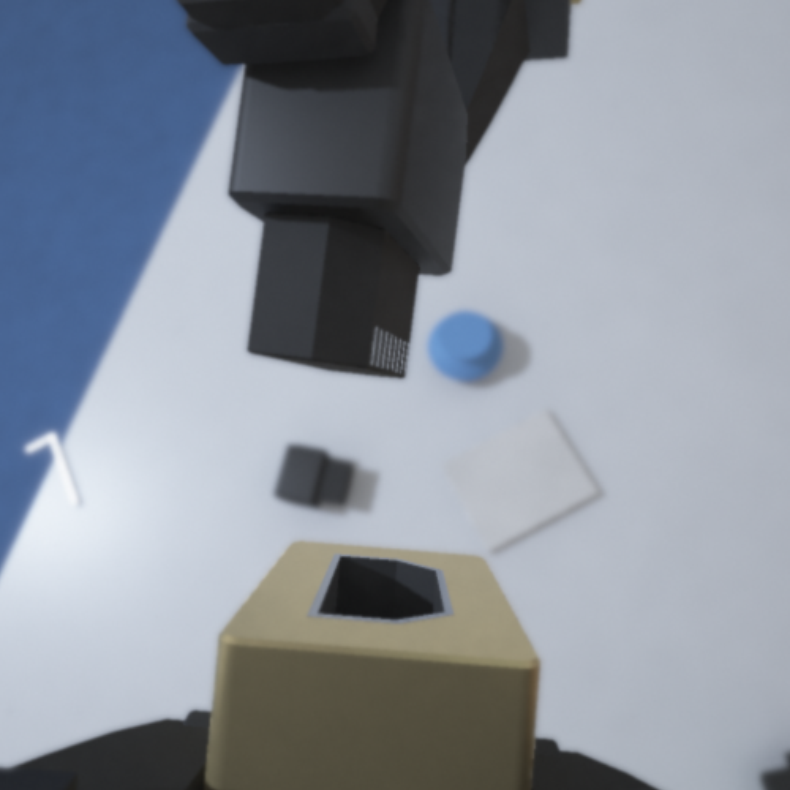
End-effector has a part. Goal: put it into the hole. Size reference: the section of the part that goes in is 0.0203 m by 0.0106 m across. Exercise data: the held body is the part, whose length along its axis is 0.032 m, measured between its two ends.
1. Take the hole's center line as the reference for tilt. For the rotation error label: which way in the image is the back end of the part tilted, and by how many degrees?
Right, 2°
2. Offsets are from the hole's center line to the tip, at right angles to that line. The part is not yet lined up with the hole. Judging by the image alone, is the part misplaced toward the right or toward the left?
Toward the left
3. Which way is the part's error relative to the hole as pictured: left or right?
Left
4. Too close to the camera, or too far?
Too far.
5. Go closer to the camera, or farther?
Closer.
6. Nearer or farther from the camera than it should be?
farther
